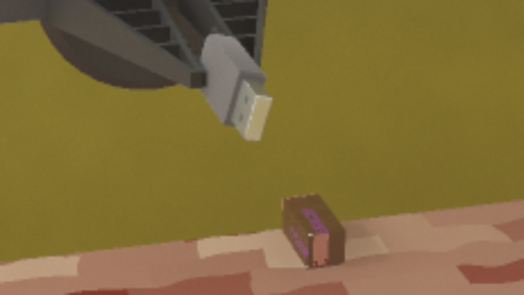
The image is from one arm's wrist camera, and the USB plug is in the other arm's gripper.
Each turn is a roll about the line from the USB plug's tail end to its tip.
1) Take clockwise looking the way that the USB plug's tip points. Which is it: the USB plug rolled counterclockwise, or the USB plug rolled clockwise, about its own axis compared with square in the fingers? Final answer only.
counterclockwise
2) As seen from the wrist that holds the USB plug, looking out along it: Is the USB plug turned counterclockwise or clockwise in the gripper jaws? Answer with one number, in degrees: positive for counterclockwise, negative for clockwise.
16.0
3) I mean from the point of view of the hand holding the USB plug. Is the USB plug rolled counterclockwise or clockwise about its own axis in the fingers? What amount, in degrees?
counterclockwise, 16.0 degrees
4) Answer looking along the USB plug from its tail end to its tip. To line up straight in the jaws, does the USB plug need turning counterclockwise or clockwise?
clockwise
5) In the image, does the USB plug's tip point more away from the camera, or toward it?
toward
